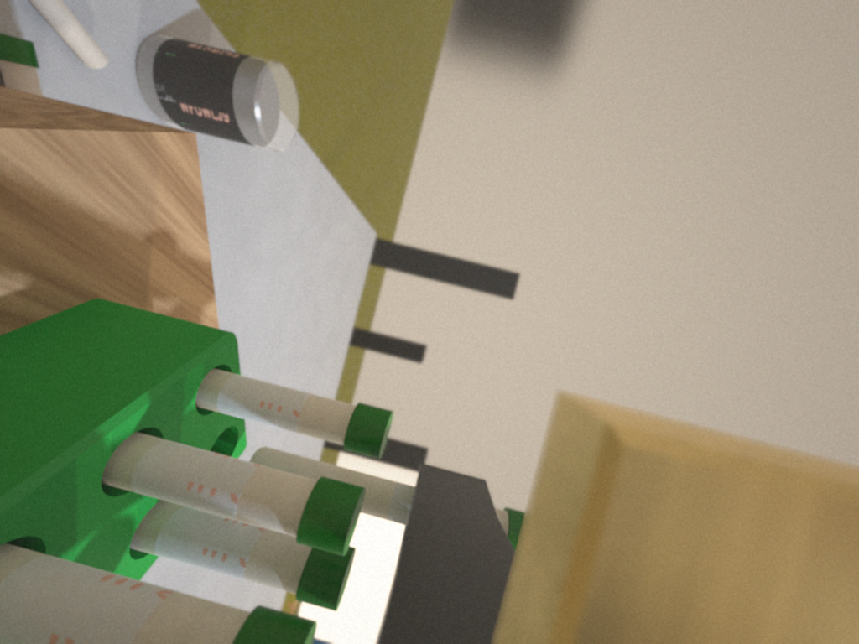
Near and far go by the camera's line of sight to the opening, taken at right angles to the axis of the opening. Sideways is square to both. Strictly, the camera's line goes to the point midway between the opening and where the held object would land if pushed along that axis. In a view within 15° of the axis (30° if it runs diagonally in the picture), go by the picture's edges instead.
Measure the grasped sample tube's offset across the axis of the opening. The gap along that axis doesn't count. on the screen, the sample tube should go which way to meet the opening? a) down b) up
b

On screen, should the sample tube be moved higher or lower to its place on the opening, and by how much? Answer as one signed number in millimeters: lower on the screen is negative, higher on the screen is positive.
+1.7 mm

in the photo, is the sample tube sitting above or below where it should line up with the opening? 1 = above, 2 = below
2
